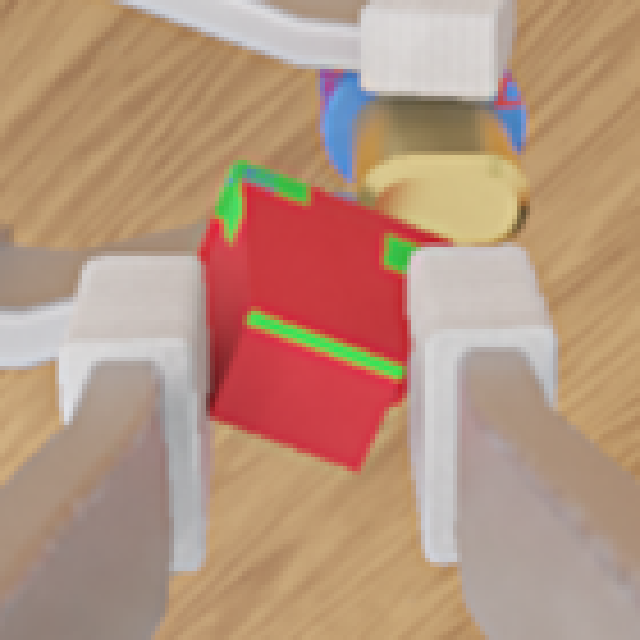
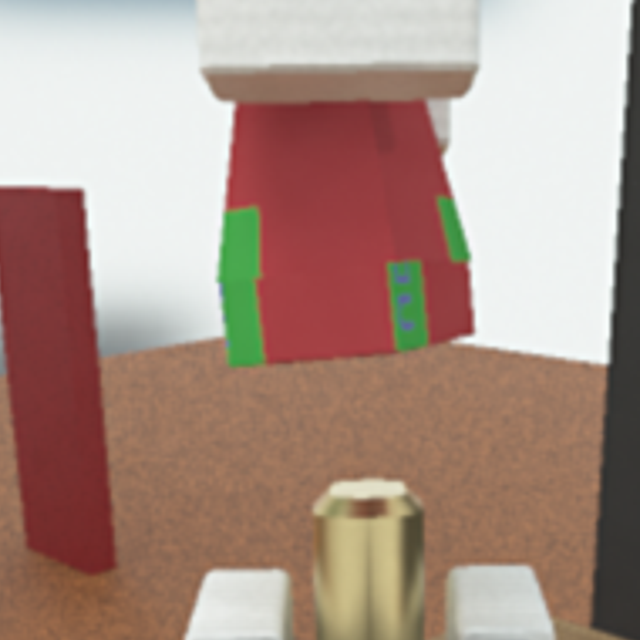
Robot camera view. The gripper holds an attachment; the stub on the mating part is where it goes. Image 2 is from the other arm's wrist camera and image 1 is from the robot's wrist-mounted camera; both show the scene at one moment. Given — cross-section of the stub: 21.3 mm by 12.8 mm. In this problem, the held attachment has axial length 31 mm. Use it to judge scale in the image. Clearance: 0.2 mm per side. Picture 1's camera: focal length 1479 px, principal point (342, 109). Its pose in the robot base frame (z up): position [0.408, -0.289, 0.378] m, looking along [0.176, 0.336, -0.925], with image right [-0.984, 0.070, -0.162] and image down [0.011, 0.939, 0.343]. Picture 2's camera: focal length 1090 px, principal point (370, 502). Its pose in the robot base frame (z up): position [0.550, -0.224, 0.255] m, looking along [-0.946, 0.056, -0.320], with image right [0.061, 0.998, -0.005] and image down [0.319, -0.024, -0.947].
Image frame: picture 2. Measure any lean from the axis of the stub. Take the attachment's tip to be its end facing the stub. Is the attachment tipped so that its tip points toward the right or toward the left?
Its tip points toward the right.
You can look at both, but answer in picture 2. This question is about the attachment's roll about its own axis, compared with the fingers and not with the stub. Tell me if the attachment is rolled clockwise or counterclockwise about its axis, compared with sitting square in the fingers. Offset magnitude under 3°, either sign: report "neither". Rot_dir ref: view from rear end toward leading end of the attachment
Clockwise
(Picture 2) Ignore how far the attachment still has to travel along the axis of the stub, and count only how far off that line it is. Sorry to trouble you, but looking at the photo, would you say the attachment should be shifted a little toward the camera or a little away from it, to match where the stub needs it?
away
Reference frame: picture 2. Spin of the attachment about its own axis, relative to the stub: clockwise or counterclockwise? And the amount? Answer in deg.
Clockwise, 22°
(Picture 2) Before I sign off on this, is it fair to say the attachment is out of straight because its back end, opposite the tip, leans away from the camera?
No
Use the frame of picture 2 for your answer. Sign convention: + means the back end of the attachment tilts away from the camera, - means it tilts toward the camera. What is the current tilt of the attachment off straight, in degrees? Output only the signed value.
-3
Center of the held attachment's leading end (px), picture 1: (318, 269)
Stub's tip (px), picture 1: (445, 210)
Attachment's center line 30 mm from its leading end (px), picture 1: (307, 387)
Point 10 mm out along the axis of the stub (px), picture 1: (454, 245)
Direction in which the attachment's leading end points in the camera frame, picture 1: [0.02, -0.25, 0.97]
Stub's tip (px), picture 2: (367, 488)
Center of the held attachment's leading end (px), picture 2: (361, 350)
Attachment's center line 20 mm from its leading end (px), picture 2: (340, 148)
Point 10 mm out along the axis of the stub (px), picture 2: (366, 404)
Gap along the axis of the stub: 16.1 mm
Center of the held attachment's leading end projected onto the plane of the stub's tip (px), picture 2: (363, 506)
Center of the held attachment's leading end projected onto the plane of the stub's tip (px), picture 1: (315, 211)
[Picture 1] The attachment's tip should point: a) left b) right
a
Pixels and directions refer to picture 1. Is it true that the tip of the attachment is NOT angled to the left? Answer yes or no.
yes
